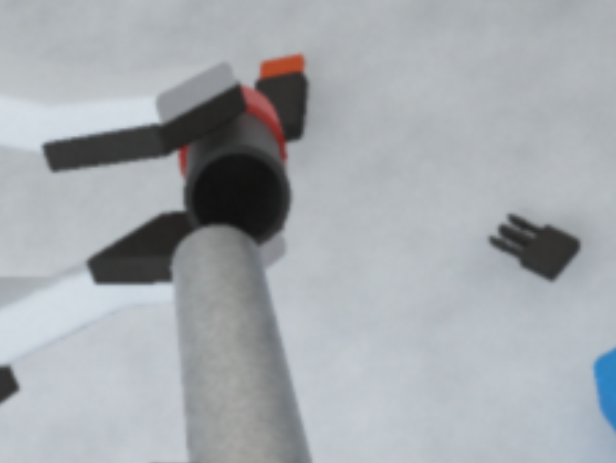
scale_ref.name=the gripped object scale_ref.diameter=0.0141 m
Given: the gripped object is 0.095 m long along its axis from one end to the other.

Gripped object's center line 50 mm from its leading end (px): [247, 450]
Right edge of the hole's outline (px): [283, 195]
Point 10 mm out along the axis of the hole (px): [239, 215]
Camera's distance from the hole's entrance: 17.6 cm
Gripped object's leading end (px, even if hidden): [216, 262]
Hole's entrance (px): [237, 198]
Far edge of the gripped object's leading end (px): [218, 293]
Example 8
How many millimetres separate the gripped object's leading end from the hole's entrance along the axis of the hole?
Can't tell exactly when looking along the axis: probably 4 to 23 mm. A side view would help.
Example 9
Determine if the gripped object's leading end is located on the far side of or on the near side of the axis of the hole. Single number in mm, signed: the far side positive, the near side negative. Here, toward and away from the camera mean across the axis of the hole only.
7.2
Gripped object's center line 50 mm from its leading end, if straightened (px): [220, 397]
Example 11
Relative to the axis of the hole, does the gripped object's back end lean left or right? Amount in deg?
Right, 3 degrees
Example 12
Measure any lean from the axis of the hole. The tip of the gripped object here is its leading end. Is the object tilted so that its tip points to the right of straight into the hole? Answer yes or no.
no
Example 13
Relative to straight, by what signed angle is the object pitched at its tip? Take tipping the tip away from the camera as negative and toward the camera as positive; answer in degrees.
+8°
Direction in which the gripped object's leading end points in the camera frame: [-0.06, -0.53, 0.85]
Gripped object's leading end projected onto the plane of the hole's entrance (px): [215, 243]
